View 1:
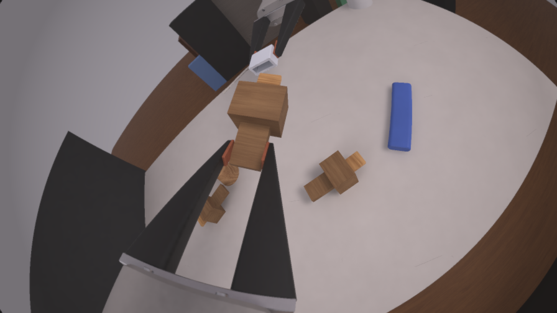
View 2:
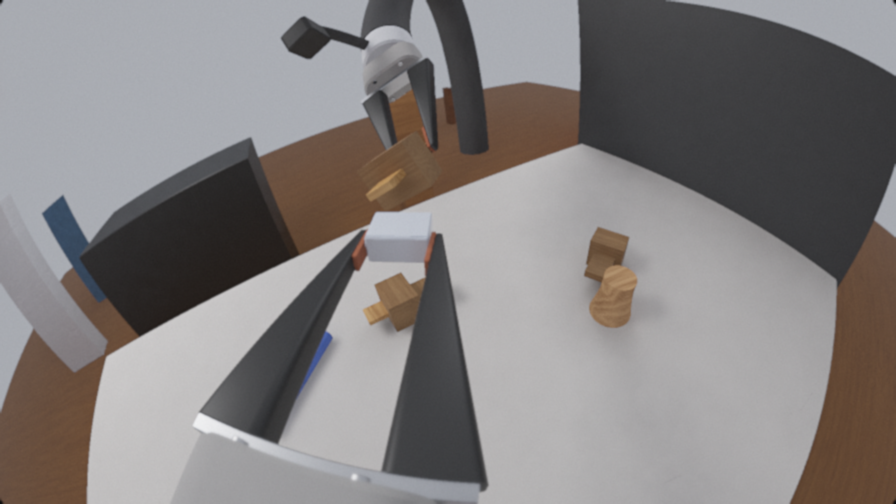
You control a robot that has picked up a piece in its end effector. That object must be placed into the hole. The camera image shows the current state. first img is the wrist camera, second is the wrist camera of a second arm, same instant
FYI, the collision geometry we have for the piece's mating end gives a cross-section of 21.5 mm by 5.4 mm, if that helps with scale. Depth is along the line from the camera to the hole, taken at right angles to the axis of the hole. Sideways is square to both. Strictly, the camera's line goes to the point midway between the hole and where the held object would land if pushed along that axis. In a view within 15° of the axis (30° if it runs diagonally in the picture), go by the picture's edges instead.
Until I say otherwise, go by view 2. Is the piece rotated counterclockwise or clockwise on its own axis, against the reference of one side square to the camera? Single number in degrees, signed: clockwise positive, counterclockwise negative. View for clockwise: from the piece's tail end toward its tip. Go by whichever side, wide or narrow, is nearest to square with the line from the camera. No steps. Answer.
-11

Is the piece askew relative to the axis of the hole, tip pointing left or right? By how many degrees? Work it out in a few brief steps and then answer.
Tip at (379,191)
50 mm back along its center line: (405,165)
If it were straight, that would be at (393,164)
The difference has a component of 11.9 px right
At about 1.29 px/mm, that's 11.9 / 1.29 = 9.2 mm
Its tail end leans asin(9.2 / 50) = 11° that way, so its tip points left
=> Left, 11°

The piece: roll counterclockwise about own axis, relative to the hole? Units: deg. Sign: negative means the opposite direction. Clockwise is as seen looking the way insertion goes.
-33
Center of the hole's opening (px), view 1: (262,67)
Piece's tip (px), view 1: (270,75)
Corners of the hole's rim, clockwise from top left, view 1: (252,69), (268,60), (273,65), (256,73)
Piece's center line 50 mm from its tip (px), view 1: (257,120)
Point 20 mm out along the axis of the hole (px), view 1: (260,79)
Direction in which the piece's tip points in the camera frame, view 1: [0.22, -0.95, 0.23]
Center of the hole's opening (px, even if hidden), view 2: (404,224)
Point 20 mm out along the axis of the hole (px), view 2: (409,207)
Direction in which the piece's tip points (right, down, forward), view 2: [-0.22, 0.55, -0.80]
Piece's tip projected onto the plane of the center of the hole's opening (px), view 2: (367,214)
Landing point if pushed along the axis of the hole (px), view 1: (273,56)

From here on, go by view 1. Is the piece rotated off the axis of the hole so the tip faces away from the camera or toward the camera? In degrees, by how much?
Toward, 9°

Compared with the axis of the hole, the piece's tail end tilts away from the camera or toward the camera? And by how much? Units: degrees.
Away, 9°

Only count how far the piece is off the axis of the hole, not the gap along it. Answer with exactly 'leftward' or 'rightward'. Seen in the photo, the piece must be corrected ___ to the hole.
leftward

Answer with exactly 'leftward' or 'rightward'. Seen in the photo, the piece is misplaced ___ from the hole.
rightward
